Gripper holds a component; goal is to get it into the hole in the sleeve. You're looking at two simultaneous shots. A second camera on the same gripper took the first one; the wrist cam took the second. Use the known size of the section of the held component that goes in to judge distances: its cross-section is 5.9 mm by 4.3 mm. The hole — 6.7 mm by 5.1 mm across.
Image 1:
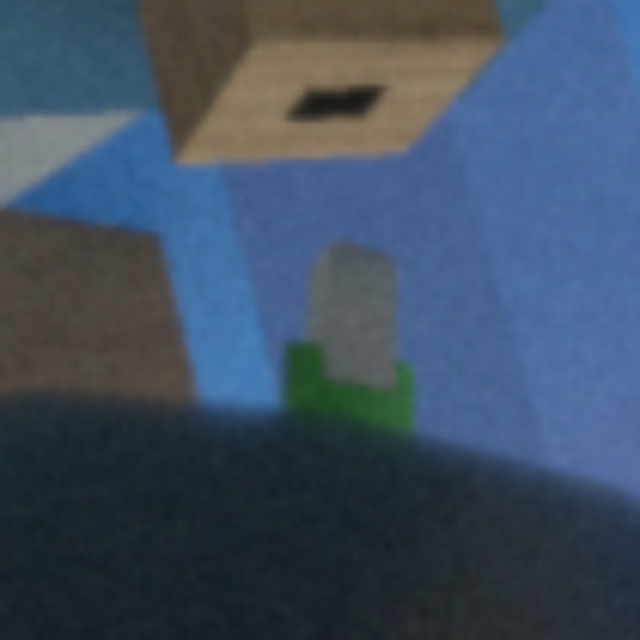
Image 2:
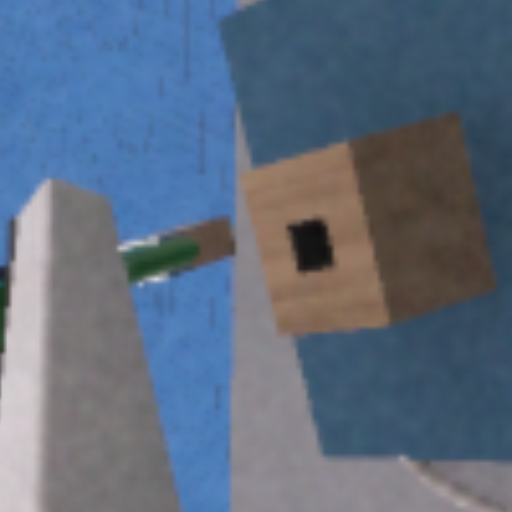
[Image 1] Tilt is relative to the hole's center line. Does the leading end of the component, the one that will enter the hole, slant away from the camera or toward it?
away
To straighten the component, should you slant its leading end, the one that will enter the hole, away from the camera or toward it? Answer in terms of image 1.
toward
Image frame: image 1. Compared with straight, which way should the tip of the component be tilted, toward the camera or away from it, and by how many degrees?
Toward the camera, 9°
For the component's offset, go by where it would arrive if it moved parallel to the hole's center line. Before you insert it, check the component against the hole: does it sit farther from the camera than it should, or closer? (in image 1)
Farther
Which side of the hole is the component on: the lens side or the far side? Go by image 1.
the far side
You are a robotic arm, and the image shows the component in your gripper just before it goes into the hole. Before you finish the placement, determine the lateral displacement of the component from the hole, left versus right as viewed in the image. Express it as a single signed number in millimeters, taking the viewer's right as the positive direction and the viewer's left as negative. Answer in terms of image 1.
-1.8 mm
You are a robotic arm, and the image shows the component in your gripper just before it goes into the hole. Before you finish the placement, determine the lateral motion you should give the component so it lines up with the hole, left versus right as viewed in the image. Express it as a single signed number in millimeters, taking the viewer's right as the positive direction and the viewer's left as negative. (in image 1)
+1.8 mm
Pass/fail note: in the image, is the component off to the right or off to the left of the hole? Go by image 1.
Off to the left
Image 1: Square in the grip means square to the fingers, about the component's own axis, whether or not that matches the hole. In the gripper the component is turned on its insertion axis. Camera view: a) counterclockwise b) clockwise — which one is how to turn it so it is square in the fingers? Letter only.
a
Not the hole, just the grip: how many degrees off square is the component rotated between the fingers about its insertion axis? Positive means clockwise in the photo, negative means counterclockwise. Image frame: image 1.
28°
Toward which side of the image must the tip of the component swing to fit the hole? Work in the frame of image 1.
Left
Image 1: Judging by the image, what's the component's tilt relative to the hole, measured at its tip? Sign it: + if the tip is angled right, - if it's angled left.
15°
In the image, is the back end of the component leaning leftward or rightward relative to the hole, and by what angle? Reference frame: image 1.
Leftward, 15°
